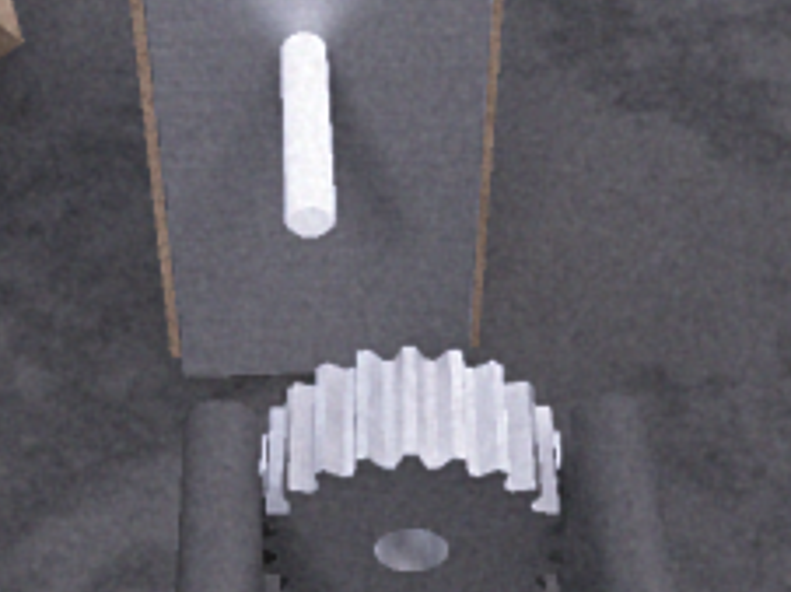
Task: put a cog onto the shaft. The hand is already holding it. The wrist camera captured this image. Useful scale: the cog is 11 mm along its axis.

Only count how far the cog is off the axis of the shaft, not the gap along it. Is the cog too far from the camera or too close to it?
Too close to the camera, by 9.9 mm.
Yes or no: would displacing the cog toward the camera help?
No
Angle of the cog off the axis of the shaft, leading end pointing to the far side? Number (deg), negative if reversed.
-2
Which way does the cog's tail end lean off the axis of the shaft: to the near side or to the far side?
Far side
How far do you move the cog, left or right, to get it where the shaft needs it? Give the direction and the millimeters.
8.4 mm left
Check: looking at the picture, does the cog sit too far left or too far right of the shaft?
Too far right
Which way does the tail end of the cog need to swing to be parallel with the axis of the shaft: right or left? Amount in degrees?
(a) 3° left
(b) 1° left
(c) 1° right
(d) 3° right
d
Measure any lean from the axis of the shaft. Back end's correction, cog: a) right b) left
a
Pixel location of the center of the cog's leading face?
(409, 444)
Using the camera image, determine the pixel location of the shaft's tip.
(310, 222)
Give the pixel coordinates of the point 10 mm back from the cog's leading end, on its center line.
(411, 537)
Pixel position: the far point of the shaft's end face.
(311, 236)
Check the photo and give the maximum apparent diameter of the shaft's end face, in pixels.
40 px
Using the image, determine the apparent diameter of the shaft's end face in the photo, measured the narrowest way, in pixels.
30 px
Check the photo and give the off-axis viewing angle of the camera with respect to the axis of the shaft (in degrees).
41°
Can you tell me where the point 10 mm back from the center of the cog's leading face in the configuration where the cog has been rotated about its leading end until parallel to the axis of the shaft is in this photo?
(418, 534)
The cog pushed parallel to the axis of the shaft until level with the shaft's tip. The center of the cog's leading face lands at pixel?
(382, 148)
